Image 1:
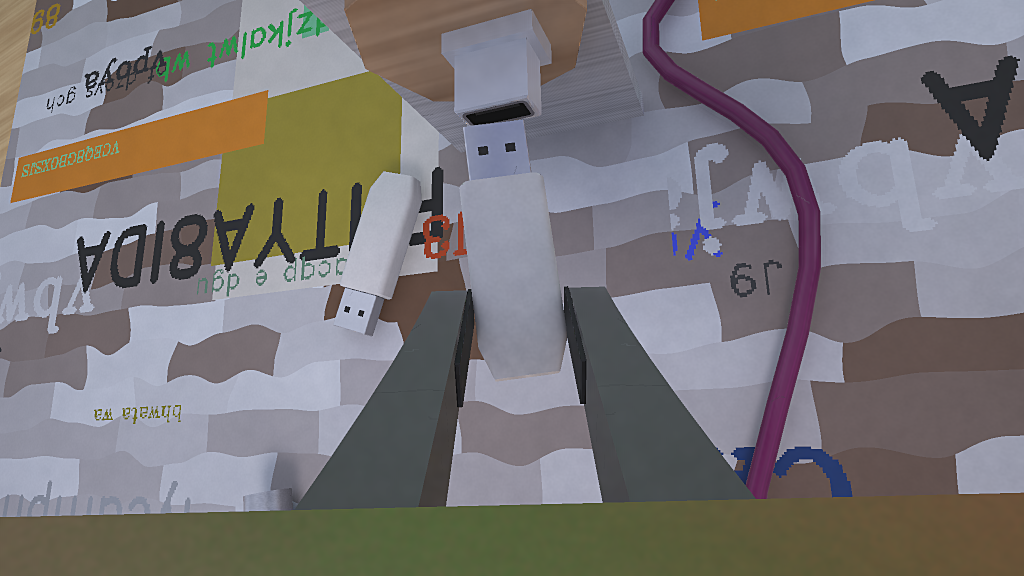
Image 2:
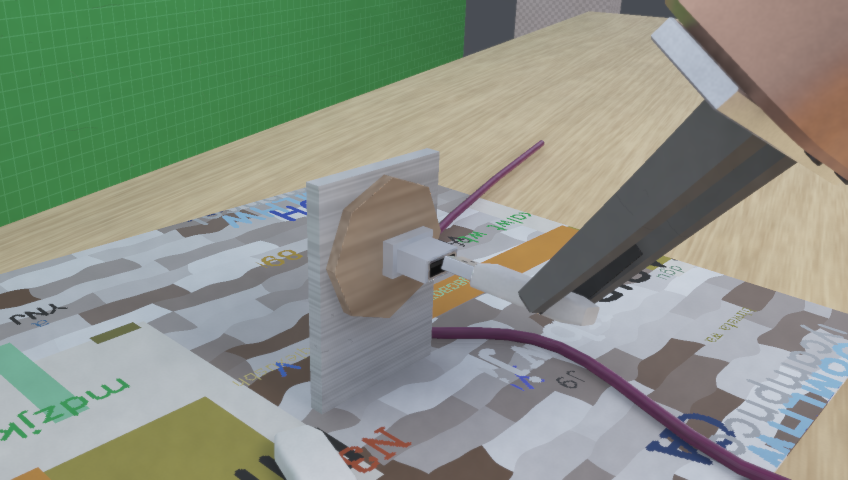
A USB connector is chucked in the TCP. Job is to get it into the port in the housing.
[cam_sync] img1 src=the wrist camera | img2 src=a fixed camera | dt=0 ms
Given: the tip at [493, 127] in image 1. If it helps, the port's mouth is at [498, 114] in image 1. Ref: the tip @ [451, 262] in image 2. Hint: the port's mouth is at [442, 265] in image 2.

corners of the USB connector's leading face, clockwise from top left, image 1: [462, 126], [523, 118], [523, 129], [464, 136]
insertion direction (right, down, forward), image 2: [-0.75, -0.28, 0.60]
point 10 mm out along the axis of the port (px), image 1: [499, 159]
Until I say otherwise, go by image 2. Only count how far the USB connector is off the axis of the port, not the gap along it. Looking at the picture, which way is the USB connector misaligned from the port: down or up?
Up
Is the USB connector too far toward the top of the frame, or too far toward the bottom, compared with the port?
Too far toward the top
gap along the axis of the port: 4.1 mm
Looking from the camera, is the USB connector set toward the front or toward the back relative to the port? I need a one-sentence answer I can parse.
It is set toward the front.
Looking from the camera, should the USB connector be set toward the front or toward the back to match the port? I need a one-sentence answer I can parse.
It should be set toward the back.
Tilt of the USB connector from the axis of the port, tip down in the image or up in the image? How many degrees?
0 deg
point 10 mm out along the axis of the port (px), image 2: [466, 274]
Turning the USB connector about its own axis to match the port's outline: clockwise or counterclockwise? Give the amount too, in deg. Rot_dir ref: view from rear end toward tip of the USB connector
counterclockwise, 20 deg
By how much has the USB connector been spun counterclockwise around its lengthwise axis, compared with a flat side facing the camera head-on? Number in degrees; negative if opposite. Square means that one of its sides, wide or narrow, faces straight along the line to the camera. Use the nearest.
9
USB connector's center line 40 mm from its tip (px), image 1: [520, 325]
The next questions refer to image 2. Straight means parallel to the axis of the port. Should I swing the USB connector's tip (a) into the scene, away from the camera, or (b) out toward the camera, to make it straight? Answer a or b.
a
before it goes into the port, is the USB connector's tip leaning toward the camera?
yes
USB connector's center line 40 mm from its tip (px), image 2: [562, 305]
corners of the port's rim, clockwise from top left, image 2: [429, 263], [454, 252], [454, 267], [429, 278]
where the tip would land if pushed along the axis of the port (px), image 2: [442, 258]
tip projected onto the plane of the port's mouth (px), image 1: [493, 109]
